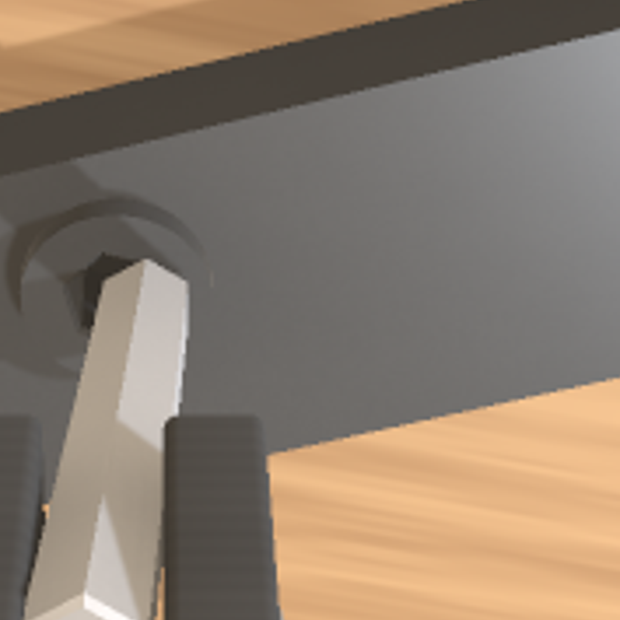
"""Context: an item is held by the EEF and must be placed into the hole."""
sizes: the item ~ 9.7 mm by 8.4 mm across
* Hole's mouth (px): (116,299)
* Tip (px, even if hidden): (146,302)
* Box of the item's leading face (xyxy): [110, 265, 182, 339]
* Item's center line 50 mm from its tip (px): (106,533)
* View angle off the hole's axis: 32.8°
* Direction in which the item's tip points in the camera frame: [0.05, -0.15, 0.99]
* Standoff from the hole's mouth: 1 mm
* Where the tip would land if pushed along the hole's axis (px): (146,296)

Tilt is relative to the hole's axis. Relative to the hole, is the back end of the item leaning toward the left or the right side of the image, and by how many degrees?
Toward the left side, 3.3 degrees

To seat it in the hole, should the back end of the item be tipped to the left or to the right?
right

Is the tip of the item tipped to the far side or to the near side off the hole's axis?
Far side

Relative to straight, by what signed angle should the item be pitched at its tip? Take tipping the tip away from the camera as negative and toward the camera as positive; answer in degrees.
+12.9°

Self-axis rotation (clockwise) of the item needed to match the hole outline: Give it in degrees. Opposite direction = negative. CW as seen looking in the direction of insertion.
-15.0
